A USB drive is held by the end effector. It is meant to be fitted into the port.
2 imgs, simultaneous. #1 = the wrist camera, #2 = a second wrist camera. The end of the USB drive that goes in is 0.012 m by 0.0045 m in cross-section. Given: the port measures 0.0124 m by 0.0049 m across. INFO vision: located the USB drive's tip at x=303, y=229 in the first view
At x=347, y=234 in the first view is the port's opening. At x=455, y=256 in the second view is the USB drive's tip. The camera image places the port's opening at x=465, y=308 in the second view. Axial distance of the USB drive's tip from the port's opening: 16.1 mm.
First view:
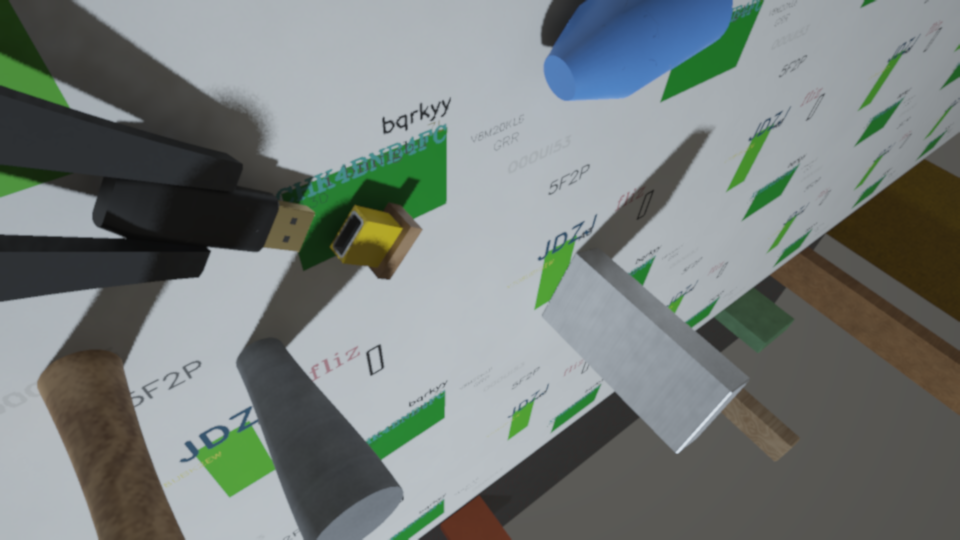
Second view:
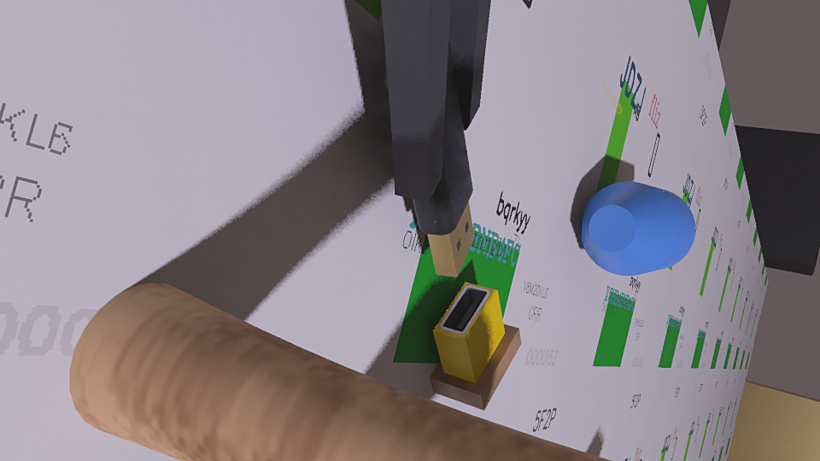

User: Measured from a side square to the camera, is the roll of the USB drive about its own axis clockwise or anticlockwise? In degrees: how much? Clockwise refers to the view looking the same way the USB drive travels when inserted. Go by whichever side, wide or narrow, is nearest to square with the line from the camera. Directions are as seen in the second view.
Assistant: Clockwise, 25°
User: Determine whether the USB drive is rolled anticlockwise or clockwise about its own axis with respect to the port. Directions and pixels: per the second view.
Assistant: Anticlockwise
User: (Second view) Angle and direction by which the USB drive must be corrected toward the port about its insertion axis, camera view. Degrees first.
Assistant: 10° clockwise
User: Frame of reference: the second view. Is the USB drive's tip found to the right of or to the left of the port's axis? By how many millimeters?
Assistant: 0 mm
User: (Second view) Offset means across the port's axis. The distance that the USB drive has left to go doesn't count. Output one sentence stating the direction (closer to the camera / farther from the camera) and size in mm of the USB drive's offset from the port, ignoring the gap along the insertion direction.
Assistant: The USB drive is 1 mm closer to the camera.
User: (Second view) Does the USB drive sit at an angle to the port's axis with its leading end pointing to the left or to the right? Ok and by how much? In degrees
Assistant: Left, 1°
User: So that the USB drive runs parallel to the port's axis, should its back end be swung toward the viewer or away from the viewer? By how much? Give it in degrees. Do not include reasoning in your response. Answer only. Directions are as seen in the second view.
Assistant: Away, 1°
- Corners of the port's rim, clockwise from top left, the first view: x=353, y=212, x=362, y=222, x=341, y=256, x=333, y=246
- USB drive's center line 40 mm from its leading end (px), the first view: x=150, y=204
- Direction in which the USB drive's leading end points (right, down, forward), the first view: [0.56, 0.07, 0.82]
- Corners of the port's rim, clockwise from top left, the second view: x=468, y=286, x=488, y=292, x=462, y=332, x=442, y=326
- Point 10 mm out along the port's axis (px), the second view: x=458, y=275
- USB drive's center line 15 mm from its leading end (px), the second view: x=444, y=197
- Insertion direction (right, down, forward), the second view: [0.20, 0.75, 0.62]
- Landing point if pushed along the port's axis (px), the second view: x=467, y=310
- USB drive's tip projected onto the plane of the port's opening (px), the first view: x=348, y=236
